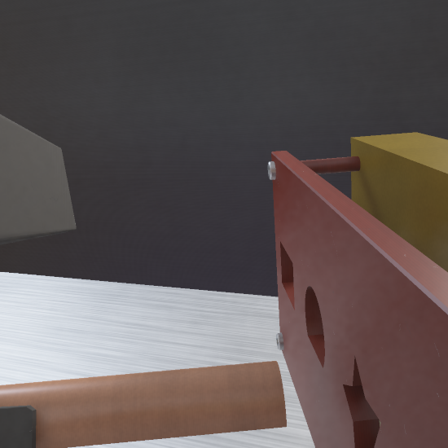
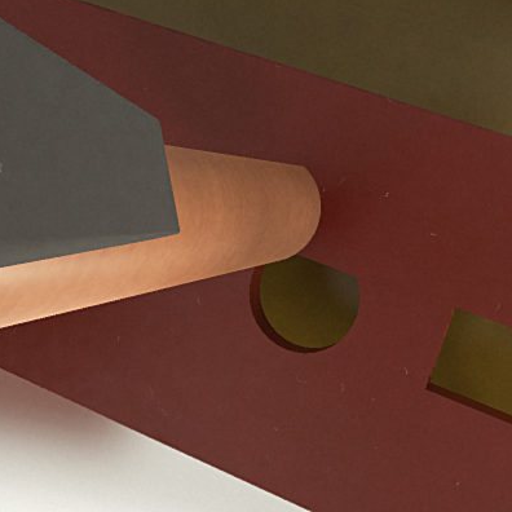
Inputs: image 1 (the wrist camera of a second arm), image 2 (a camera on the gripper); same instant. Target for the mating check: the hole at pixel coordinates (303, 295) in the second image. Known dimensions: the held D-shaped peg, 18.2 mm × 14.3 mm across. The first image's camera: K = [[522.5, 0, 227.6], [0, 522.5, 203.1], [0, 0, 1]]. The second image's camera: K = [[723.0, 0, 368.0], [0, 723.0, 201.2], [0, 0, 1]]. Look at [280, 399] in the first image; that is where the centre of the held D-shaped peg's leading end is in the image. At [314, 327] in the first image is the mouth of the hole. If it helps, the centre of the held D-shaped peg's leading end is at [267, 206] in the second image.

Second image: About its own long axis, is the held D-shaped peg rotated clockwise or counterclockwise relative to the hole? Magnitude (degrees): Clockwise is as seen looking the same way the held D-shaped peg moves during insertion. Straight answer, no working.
counterclockwise, 31 degrees
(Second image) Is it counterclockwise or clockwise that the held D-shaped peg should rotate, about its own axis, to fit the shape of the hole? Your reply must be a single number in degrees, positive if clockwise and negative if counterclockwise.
31
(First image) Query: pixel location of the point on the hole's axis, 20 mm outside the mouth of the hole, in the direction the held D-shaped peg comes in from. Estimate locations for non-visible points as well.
[234, 335]
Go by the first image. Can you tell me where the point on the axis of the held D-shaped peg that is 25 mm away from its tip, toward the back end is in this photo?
[176, 409]
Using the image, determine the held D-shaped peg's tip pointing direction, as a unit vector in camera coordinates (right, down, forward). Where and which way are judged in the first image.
[1.00, -0.07, 0.05]
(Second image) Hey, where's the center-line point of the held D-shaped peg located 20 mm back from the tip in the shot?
[217, 207]
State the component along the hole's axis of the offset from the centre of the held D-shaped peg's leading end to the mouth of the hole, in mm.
10.5 mm
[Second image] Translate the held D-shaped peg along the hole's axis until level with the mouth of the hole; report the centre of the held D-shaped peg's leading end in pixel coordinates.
[288, 206]
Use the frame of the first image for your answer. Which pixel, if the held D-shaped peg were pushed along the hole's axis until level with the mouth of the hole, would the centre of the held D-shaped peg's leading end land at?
[323, 395]
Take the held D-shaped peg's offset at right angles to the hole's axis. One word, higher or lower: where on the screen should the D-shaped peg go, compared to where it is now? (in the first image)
higher
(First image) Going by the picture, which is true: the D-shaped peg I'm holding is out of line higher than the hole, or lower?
lower
